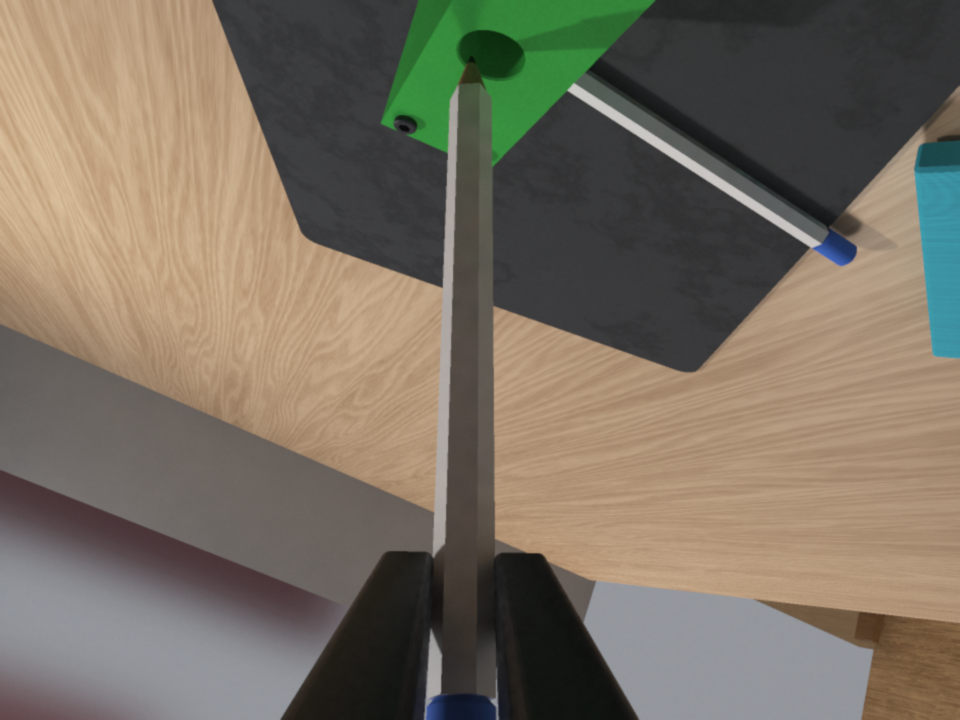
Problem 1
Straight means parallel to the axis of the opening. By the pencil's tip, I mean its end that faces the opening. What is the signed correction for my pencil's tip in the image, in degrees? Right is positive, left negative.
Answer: 9°
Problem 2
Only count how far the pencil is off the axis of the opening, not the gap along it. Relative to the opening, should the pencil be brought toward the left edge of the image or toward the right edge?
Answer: It should be brought toward the right edge.
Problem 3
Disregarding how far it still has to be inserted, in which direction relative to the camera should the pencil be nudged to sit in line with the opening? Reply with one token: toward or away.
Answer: toward
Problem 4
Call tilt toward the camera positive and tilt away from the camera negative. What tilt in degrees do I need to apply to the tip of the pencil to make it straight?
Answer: +18°
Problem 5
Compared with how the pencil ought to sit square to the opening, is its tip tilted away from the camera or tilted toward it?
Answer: Away from the camera
